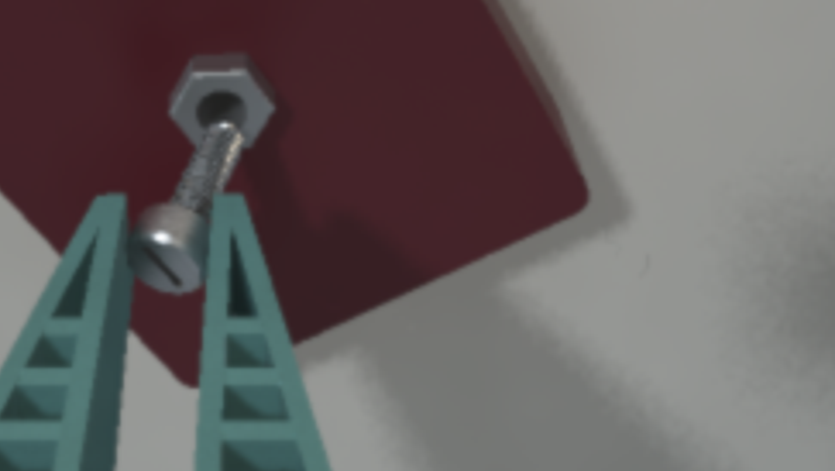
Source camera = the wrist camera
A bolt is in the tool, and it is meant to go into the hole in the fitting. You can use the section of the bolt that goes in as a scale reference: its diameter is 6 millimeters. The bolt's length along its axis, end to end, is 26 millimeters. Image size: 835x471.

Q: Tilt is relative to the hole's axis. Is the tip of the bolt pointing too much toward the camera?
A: Yes

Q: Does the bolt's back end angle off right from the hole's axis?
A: no

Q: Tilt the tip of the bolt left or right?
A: Left

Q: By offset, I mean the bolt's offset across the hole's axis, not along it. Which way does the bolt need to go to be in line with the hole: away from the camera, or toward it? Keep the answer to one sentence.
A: It needs to go toward the camera.

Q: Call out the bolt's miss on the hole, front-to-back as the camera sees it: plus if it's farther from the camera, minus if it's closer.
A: +3 mm
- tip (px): (225, 136)
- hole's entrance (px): (221, 112)
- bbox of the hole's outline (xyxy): [196, 90, 247, 134]
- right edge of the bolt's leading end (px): (245, 141)
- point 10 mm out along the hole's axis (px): (220, 151)
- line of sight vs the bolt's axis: 47°
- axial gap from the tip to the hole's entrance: 1 mm
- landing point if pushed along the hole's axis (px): (225, 132)
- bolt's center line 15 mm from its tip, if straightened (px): (224, 197)
